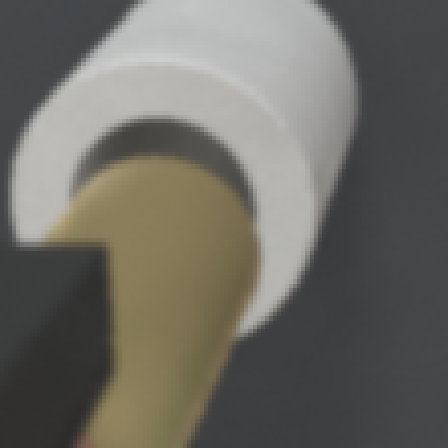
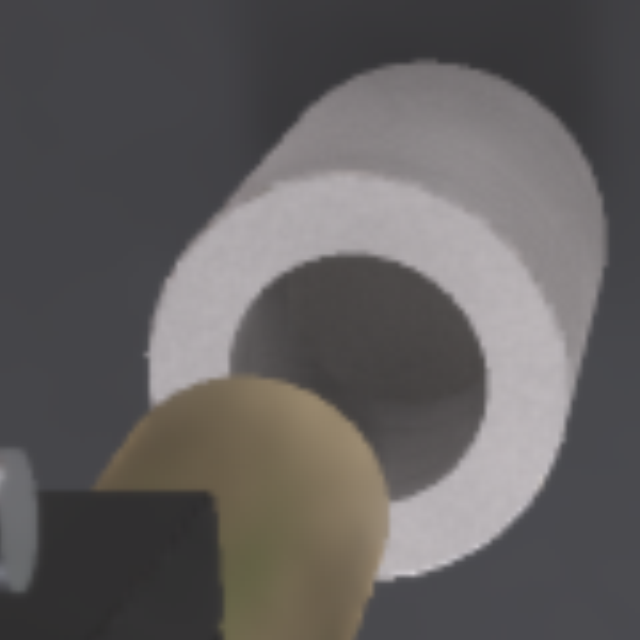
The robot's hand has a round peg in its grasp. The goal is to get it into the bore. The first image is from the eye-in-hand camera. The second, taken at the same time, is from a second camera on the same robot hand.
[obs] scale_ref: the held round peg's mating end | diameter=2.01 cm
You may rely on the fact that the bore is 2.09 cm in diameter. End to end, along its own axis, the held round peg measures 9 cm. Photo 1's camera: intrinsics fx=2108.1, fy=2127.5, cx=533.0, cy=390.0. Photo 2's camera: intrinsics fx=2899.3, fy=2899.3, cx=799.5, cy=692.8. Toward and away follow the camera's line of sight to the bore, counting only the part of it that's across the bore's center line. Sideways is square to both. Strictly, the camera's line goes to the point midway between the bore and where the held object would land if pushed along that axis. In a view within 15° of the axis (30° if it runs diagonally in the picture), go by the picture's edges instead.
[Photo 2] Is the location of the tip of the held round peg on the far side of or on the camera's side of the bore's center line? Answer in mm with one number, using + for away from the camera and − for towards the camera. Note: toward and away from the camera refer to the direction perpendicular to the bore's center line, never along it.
+4.6

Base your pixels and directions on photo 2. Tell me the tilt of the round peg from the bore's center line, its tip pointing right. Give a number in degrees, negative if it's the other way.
-1
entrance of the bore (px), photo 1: [162, 209]
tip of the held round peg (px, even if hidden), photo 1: [164, 250]
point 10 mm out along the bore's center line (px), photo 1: [146, 235]
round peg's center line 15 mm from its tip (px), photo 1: [135, 298]
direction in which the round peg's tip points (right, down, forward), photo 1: [0.02, -0.36, 0.93]
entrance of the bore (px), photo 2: [358, 381]
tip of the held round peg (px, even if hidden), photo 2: [254, 502]
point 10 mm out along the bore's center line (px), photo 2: [340, 415]
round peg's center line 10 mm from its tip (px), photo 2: [232, 545]
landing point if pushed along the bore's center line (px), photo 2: [304, 414]
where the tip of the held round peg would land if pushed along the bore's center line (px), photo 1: [201, 185]

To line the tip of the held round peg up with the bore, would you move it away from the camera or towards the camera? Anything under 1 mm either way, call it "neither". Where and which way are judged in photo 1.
away

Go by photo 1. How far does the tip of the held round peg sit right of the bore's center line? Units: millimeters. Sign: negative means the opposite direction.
+2.3
